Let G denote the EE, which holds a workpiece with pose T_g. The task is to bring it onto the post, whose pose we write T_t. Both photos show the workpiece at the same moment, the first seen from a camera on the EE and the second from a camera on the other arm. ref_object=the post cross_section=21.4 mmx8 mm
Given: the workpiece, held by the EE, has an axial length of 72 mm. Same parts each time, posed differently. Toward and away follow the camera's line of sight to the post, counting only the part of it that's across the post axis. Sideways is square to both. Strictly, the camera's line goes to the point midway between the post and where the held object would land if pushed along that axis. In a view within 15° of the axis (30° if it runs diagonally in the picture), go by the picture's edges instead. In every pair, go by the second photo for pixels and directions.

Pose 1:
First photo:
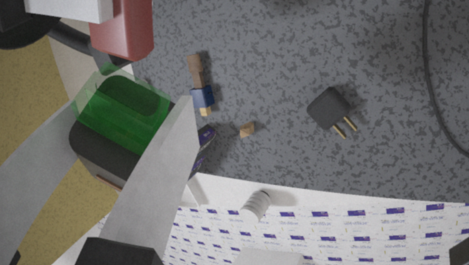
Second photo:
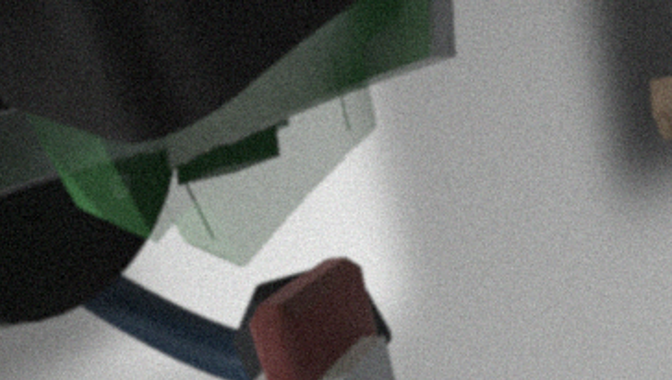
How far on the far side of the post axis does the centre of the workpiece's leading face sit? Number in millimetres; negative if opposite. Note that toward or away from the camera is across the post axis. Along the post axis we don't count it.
-4.6
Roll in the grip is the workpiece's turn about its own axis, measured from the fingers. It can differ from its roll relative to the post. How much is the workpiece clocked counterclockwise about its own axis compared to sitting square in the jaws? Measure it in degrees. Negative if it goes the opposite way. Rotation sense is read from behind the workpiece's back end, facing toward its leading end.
16
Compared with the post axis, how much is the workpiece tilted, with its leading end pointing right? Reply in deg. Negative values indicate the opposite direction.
8
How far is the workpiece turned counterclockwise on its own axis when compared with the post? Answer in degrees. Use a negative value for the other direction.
-15
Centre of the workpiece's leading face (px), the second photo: (280, 179)
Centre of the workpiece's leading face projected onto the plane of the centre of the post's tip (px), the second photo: (303, 288)

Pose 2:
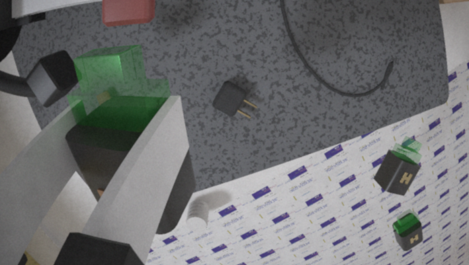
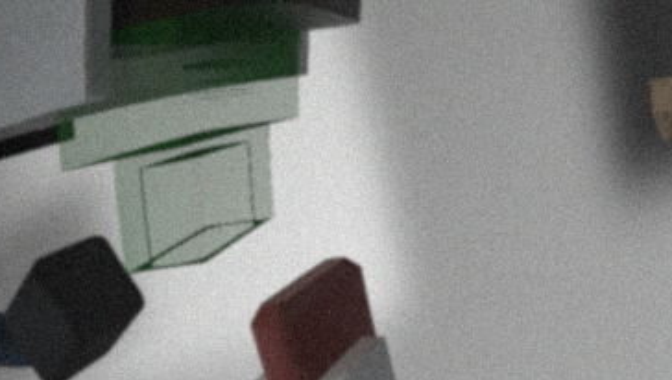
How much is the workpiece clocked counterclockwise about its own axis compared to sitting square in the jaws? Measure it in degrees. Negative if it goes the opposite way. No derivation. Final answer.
8
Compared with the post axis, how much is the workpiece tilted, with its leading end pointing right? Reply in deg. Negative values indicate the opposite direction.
-7
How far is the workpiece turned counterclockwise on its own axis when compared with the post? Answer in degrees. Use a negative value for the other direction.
17
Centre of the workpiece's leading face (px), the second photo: (205, 242)
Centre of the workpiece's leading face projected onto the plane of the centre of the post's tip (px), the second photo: (220, 300)

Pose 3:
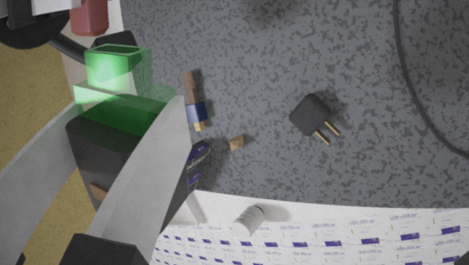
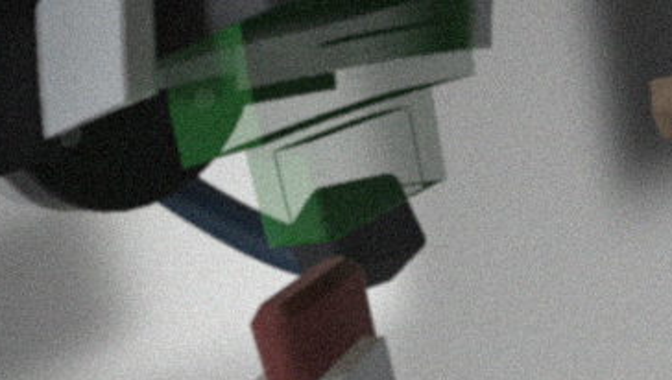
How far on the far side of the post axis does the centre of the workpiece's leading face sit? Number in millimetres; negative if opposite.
2.1
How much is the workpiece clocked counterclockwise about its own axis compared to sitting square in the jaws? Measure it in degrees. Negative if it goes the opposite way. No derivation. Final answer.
14
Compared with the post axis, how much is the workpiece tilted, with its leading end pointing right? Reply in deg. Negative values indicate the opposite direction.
4
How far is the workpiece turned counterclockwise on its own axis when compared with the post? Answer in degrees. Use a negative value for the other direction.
-12
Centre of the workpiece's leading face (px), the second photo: (362, 210)
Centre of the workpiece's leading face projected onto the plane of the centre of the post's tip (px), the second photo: (370, 256)

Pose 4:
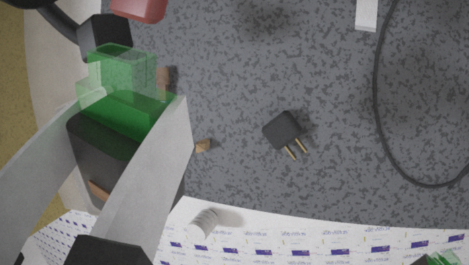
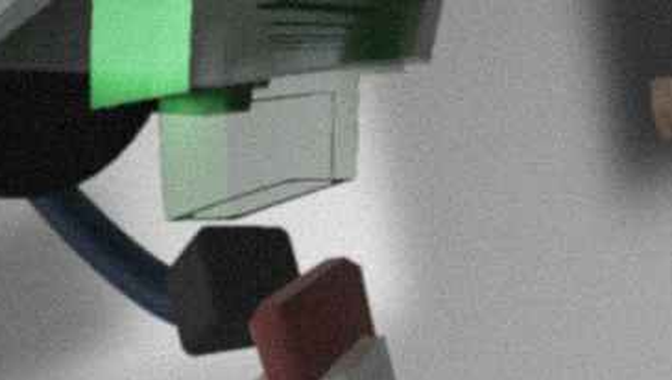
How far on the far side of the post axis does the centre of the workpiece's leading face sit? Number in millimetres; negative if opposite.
-4.4
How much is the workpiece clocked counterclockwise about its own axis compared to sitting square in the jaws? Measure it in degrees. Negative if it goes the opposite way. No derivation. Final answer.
16
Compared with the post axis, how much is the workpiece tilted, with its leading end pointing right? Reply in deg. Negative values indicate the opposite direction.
-8
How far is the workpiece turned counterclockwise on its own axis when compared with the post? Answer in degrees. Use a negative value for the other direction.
-2
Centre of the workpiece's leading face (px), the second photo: (266, 196)
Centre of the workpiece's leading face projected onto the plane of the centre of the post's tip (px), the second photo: (287, 293)

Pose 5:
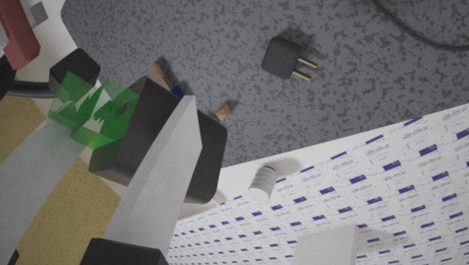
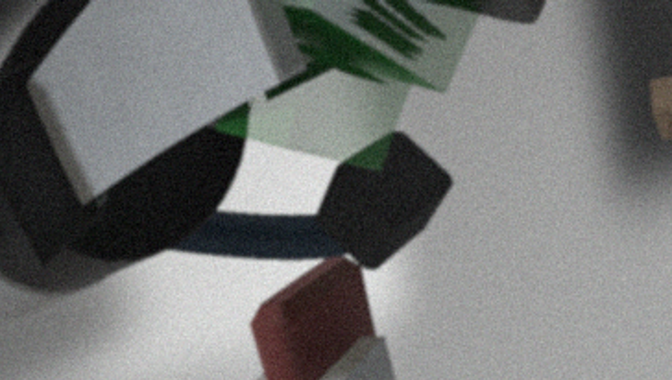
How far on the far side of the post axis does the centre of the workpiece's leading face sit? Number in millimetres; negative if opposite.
0.2
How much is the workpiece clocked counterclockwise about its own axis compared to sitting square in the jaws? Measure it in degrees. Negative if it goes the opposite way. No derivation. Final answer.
8
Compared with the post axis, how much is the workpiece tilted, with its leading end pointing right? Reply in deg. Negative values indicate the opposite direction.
-28
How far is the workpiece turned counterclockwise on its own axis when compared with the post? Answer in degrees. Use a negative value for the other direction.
2
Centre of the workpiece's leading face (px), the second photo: (303, 151)
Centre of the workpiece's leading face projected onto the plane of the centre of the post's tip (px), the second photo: (325, 272)
